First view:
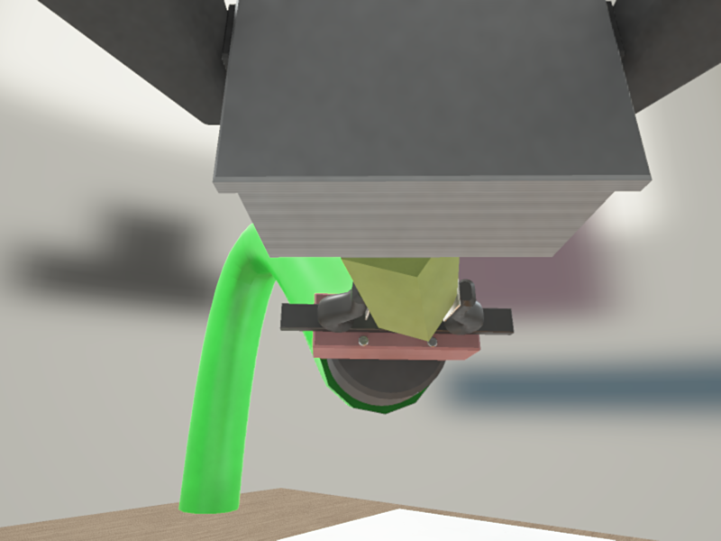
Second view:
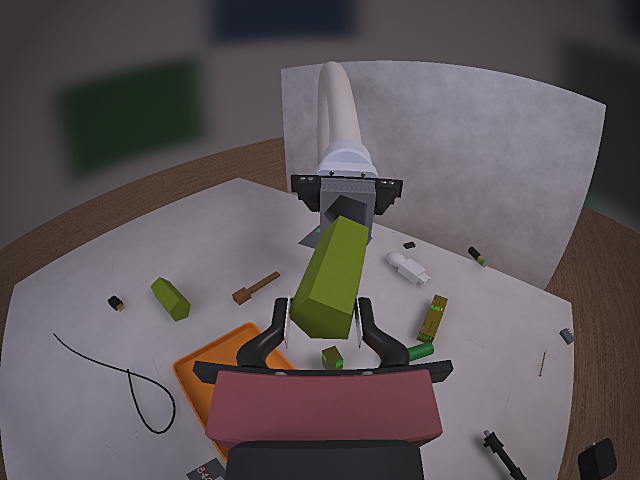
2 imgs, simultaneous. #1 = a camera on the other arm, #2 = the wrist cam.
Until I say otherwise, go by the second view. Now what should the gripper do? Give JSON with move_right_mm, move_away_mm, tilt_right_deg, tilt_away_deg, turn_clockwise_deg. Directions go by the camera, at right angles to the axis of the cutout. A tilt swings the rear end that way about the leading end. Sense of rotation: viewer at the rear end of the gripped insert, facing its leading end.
{"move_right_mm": 0.1, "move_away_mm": 7.5, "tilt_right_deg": 9, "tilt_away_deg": 0, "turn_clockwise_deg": 0}
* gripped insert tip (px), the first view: (393, 219)
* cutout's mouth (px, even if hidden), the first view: (405, 144)
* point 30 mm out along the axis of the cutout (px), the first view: (395, 219)
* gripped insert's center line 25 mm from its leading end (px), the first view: (402, 254)
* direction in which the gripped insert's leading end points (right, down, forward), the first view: [-0.17, -0.36, -0.92]
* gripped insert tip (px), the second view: (346, 237)
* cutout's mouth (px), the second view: (346, 215)
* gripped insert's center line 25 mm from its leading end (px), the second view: (340, 259)
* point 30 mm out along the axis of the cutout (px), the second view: (346, 234)
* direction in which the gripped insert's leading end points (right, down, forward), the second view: [0.25, -0.57, 0.78]
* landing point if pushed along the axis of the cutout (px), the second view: (346, 207)
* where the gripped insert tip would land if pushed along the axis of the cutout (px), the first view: (407, 111)
